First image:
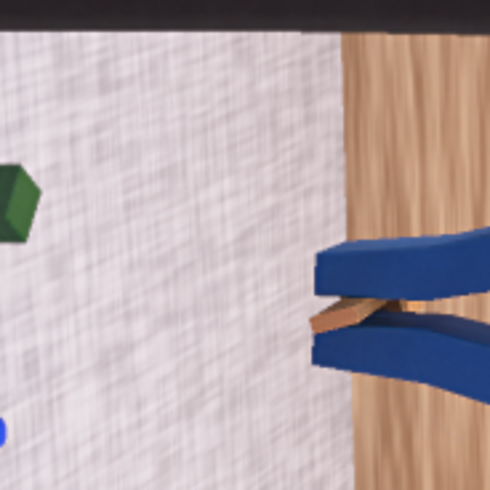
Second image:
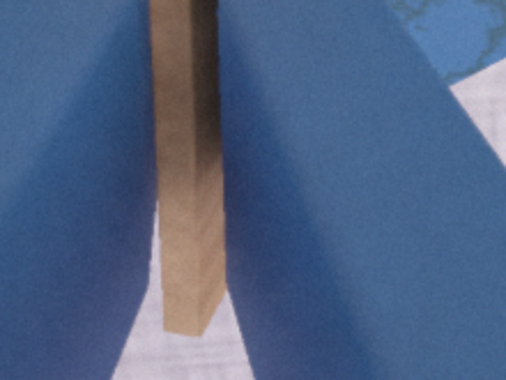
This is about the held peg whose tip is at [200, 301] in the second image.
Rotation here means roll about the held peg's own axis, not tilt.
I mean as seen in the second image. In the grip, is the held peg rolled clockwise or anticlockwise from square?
clockwise
